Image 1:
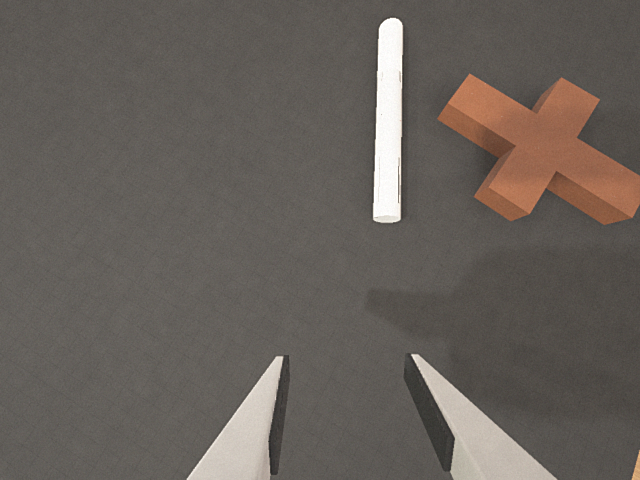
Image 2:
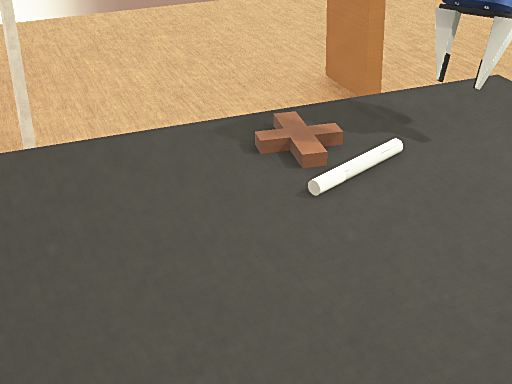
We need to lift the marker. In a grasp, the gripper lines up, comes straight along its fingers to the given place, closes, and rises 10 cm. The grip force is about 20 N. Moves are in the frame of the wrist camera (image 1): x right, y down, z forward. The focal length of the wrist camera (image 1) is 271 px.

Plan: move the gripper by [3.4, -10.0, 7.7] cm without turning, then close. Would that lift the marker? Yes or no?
Yes

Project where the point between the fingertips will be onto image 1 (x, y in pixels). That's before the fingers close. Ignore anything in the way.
[389, 151]
